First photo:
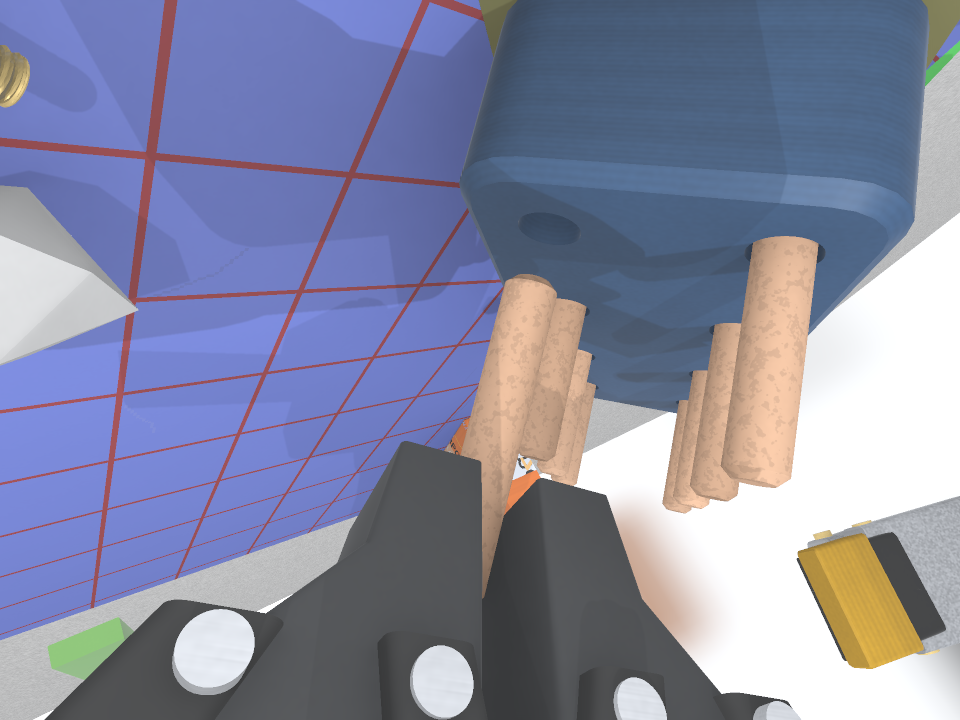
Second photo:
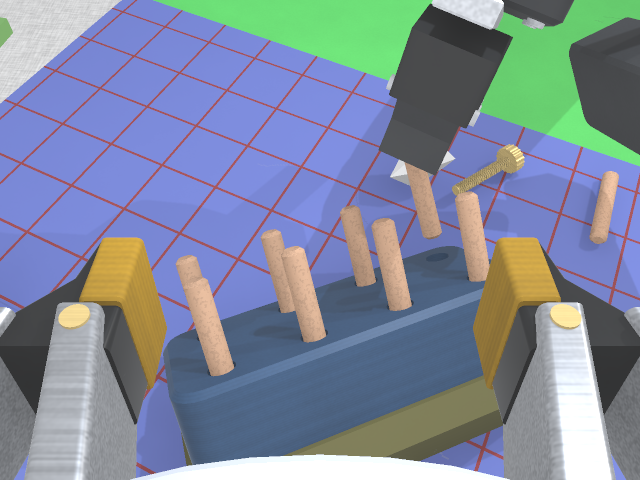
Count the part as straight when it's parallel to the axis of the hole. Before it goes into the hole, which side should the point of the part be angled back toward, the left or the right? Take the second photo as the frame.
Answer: It should be angled back toward the left.
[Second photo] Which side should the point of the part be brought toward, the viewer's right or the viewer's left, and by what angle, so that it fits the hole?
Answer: The viewer's left, 3°
